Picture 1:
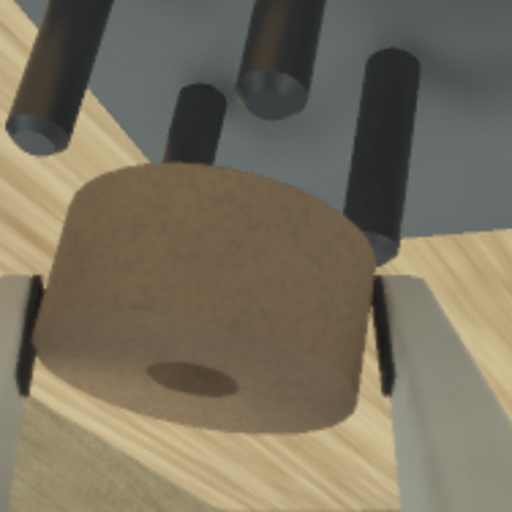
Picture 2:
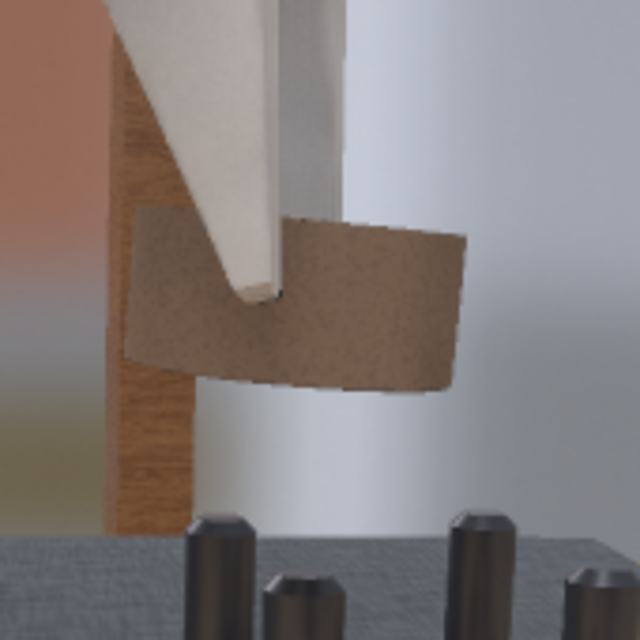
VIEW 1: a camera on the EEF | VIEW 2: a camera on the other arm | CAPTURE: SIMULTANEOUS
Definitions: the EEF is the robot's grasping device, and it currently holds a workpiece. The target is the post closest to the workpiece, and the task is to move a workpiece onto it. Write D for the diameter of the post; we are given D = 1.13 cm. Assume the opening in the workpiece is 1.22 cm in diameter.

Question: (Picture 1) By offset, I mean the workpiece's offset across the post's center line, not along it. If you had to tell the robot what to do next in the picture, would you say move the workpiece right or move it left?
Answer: I'd say move it right.
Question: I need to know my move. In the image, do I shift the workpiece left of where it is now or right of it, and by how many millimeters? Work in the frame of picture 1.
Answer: Right of it, 3 mm
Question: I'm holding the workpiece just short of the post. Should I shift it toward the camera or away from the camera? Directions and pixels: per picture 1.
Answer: I should shift it away from the camera.
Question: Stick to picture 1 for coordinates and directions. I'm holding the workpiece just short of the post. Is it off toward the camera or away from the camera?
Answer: It's off toward the camera.
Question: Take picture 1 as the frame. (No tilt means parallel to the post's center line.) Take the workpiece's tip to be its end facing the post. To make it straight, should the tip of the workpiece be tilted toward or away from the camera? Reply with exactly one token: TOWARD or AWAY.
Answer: AWAY
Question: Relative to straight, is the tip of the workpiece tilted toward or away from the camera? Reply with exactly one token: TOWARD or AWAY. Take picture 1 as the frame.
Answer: TOWARD
